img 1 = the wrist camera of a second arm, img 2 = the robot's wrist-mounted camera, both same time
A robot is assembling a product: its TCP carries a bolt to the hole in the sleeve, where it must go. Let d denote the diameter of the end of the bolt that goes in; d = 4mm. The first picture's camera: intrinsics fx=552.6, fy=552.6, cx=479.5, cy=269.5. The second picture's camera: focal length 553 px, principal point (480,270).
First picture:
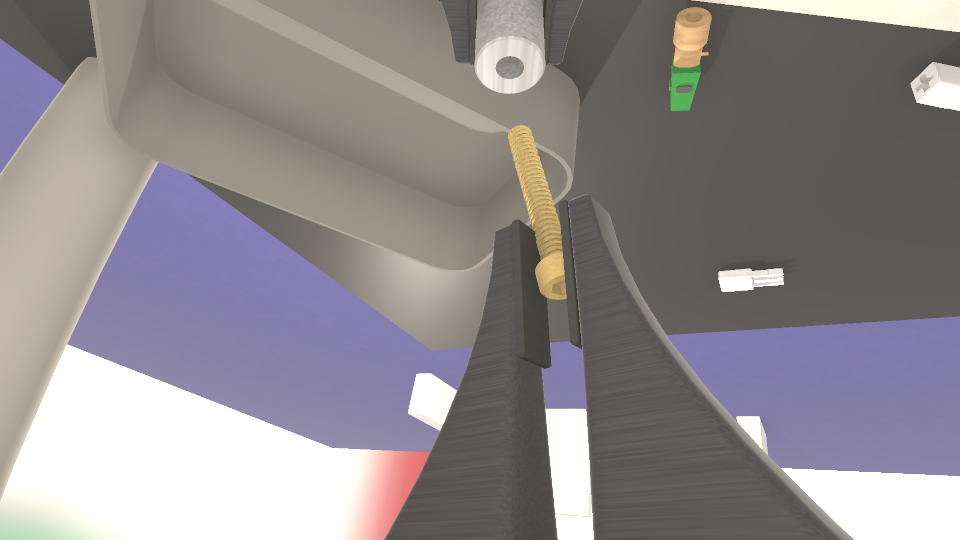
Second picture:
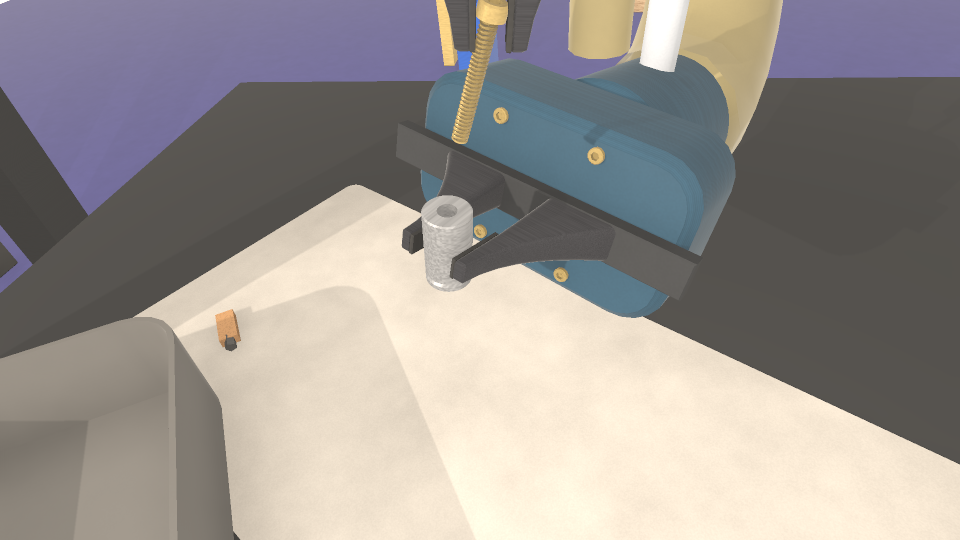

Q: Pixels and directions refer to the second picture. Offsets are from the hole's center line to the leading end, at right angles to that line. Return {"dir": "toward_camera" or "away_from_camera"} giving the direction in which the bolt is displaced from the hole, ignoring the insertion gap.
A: {"dir": "away_from_camera"}

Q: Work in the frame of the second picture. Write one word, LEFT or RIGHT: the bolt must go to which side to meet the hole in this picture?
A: LEFT

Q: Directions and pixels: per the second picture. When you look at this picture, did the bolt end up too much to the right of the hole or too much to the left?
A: right

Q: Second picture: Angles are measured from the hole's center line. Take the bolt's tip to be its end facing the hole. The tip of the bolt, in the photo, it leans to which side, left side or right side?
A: left

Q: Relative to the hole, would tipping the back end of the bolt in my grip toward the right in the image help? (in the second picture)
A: No
